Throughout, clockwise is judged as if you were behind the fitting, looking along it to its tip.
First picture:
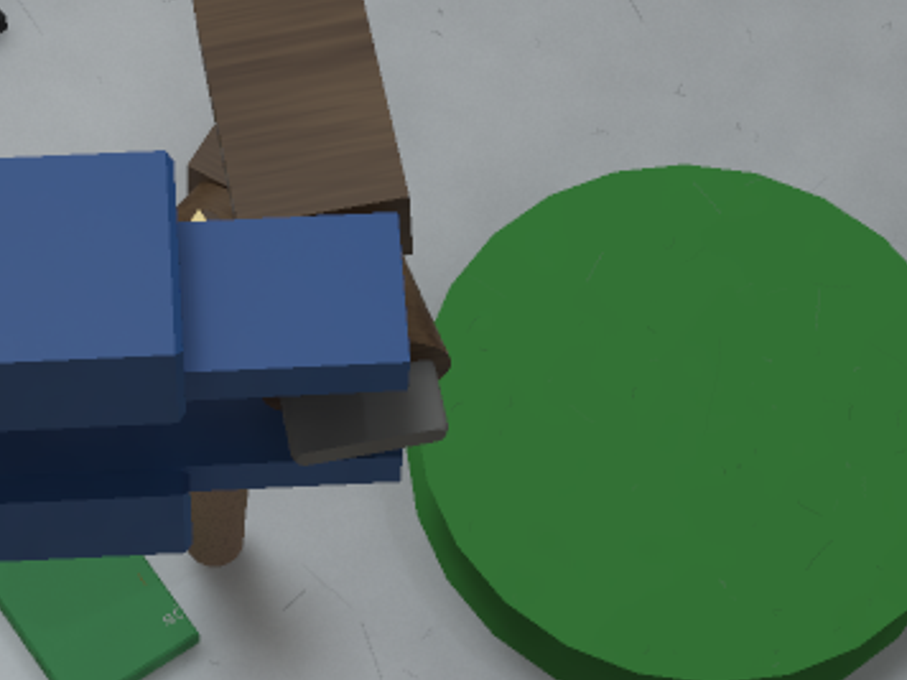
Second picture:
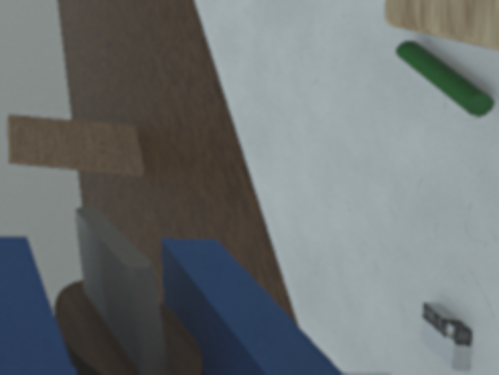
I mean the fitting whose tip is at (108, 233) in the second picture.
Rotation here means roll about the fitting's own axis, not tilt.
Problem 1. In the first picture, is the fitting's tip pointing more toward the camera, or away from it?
Toward

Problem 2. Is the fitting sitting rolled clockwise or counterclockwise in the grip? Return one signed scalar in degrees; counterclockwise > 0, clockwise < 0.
-3.8
